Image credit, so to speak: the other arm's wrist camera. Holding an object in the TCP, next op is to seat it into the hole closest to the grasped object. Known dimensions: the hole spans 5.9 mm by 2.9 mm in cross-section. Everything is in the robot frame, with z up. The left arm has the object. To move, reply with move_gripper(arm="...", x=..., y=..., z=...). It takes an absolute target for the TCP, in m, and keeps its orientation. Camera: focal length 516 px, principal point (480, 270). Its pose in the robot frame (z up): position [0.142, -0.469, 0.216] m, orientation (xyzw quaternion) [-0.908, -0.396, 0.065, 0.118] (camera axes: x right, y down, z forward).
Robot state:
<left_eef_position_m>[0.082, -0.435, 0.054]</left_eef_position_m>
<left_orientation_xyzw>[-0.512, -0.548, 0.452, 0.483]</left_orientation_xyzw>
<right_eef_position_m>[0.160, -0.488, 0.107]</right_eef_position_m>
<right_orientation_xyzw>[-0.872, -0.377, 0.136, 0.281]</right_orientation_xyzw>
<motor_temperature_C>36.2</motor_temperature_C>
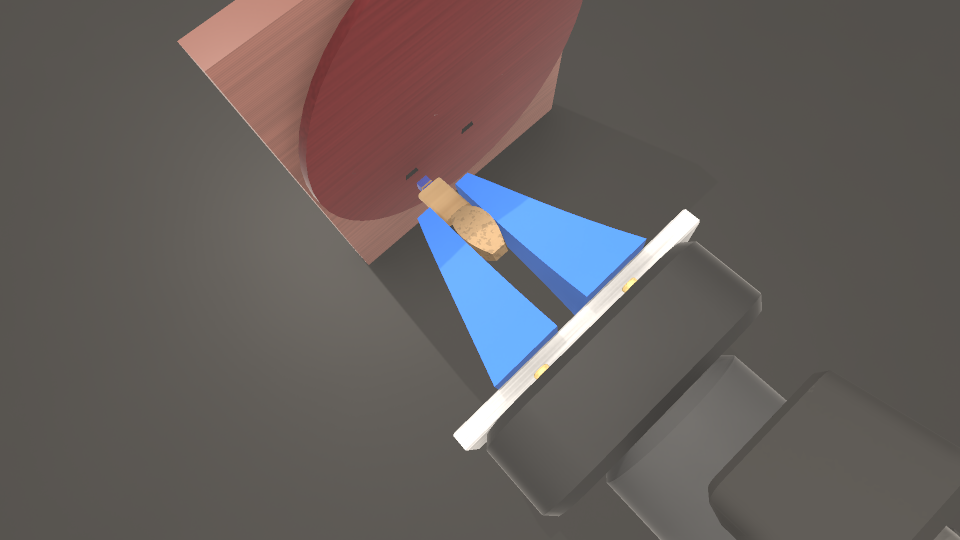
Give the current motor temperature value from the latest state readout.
36.2 C

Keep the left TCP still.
move_gripper(arm="left", x=0.082, y=-0.435, z=0.054)

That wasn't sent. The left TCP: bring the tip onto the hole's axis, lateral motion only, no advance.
move_gripper(arm="left", x=0.082, y=-0.437, z=0.058)
